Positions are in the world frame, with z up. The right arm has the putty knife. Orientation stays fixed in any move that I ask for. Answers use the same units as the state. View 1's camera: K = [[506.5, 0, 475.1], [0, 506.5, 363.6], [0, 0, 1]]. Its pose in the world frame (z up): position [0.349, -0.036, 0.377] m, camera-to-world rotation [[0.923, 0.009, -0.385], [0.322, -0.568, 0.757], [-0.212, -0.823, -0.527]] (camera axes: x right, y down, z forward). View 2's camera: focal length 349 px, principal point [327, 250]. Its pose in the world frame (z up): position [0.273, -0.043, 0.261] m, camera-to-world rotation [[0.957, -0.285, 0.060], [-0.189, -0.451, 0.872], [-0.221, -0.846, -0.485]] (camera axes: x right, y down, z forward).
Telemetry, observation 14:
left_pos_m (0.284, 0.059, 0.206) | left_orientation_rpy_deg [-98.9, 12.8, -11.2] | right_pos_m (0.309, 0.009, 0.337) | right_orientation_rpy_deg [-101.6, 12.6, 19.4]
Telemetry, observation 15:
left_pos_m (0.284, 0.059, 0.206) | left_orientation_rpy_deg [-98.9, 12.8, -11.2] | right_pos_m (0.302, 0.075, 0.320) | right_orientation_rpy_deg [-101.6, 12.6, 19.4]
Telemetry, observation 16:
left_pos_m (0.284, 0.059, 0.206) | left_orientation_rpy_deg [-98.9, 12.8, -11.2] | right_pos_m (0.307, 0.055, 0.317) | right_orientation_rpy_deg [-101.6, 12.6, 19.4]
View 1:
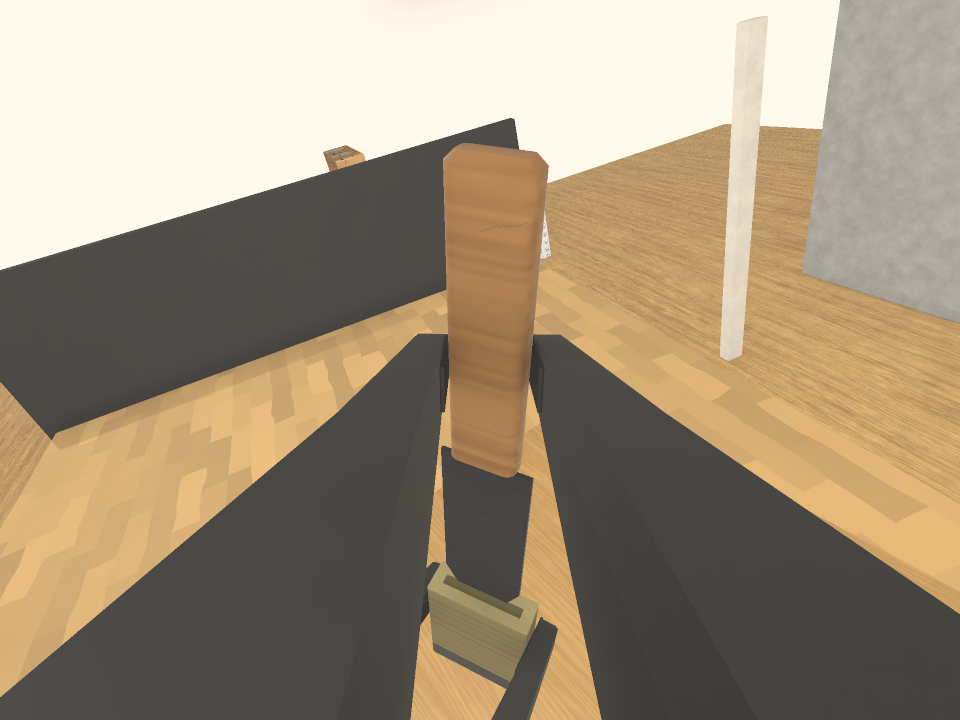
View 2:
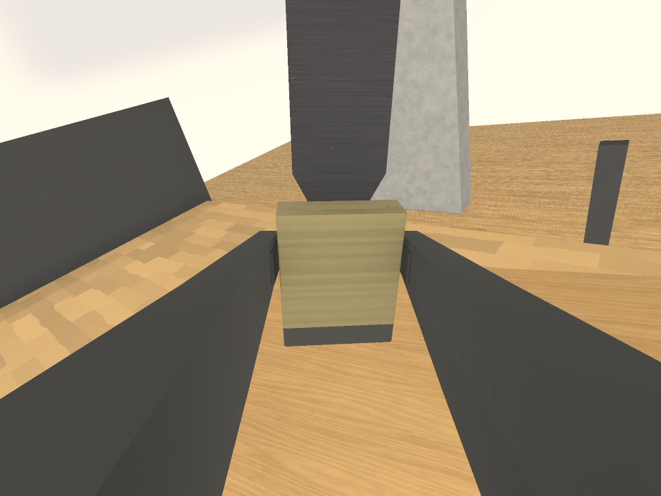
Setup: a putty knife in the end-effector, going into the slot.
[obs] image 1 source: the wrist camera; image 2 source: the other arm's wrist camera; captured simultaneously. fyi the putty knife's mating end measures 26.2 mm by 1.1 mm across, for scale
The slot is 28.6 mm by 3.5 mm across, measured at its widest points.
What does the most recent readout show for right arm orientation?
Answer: [-101.6, 12.6, 19.4]
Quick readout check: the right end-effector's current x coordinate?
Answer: 0.307
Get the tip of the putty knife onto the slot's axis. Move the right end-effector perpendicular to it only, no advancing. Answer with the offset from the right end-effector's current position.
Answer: (0.000, -0.001, 0.000)
